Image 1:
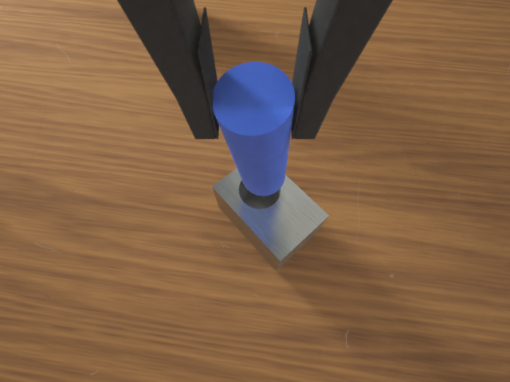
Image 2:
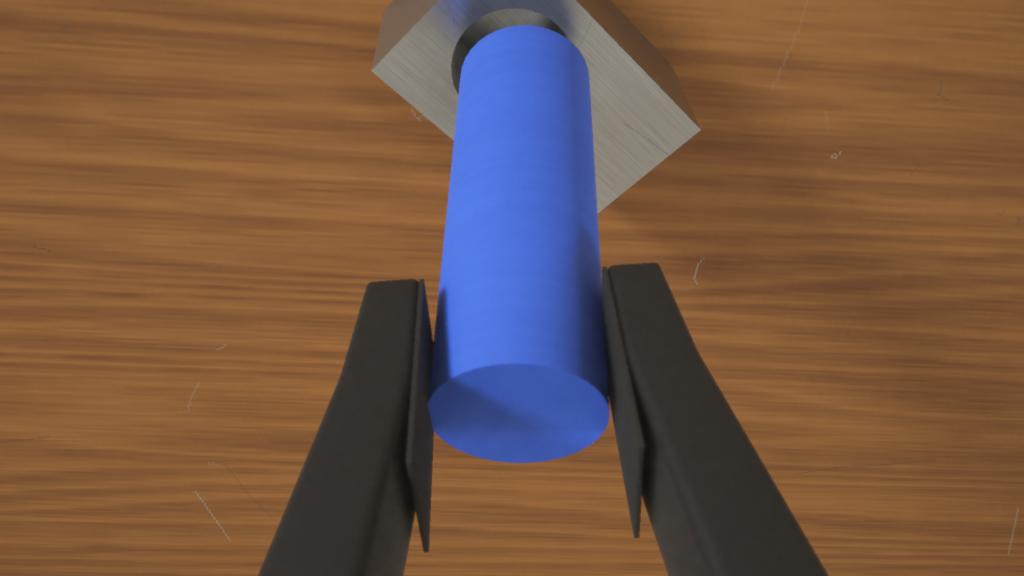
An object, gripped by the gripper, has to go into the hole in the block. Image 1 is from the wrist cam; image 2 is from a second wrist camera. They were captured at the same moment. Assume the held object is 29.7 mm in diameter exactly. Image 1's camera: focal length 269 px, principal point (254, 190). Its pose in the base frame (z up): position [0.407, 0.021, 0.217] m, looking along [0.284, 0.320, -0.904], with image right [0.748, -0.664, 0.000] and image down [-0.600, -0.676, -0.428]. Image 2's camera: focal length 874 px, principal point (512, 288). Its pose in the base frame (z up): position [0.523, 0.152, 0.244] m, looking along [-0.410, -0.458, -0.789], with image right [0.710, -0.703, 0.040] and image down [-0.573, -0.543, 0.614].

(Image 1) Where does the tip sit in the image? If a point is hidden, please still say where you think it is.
(263, 174)
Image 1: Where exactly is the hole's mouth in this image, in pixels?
(259, 189)
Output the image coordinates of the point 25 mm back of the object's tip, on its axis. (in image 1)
(261, 161)
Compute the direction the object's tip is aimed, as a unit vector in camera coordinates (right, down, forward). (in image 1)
[0.07, 0.25, 0.97]
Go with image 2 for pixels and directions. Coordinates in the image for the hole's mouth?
(513, 69)
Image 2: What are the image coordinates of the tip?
(524, 82)
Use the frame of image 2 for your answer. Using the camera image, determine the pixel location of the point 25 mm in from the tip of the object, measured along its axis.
(523, 153)
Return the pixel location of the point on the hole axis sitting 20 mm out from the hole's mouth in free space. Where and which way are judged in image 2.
(516, 105)
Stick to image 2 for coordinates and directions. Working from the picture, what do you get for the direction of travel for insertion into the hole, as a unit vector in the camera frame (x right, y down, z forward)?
[-0.04, -0.61, 0.79]
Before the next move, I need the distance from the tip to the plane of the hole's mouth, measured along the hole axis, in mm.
15.4
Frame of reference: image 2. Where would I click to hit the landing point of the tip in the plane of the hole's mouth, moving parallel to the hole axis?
(521, 55)
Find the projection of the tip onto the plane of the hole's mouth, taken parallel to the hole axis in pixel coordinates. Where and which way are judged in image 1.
(262, 184)
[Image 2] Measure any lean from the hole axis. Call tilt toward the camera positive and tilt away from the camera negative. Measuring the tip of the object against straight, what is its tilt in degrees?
+11°
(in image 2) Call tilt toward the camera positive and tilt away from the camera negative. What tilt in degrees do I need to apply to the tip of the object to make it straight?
-11°
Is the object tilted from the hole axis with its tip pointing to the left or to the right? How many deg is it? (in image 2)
5° right
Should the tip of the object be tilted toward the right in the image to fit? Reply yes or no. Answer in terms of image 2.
no
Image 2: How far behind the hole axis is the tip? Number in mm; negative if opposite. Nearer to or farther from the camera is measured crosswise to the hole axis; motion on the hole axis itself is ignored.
-3.4
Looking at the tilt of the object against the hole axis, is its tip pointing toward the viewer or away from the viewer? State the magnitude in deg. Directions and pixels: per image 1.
11° away
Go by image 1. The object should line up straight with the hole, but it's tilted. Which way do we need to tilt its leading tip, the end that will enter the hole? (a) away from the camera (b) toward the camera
b
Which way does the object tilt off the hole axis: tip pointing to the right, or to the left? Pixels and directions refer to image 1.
right
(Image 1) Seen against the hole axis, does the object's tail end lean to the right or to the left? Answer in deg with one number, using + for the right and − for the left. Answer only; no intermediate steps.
-4
